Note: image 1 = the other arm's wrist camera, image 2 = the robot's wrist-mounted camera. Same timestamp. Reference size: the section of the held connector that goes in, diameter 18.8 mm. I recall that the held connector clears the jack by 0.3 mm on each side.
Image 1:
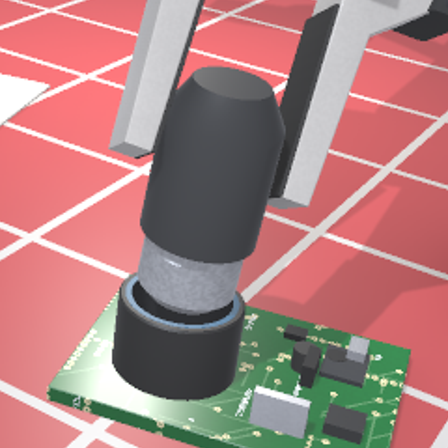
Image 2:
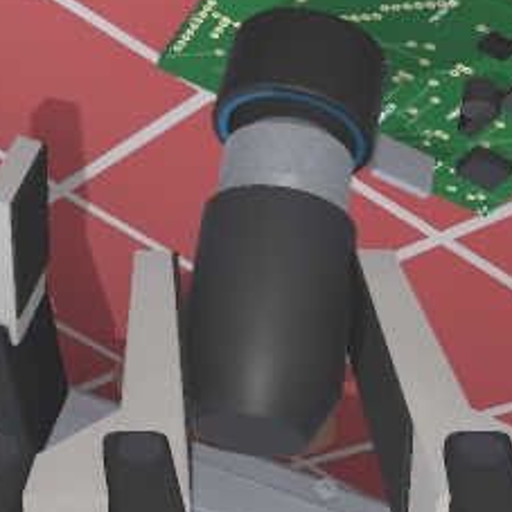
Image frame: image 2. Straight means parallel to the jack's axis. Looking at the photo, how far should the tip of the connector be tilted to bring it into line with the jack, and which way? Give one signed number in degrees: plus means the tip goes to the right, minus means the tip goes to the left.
4.4°
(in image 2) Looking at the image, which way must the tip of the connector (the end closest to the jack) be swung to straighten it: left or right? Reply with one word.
right
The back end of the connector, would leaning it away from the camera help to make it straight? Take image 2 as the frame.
No
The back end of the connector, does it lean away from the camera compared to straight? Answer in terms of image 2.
Yes
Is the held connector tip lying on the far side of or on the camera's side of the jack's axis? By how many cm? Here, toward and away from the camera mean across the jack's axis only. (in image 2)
far side, 0.02 cm
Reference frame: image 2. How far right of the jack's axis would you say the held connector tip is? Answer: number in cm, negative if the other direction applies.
0.00
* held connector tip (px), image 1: [183, 294]
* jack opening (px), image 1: [182, 296]
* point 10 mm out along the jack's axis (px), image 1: [188, 251]
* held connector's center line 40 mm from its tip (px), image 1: [227, 104]
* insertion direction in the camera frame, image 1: [-0.08, 0.92, 0.38]
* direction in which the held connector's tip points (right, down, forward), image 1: [-0.15, 0.89, 0.42]
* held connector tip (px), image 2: [290, 141]
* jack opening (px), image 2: [290, 136]
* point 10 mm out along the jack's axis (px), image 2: [278, 193]
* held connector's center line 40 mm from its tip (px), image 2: [255, 403]
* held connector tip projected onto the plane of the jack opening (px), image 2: [291, 137]
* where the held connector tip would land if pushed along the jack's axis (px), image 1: [182, 297]
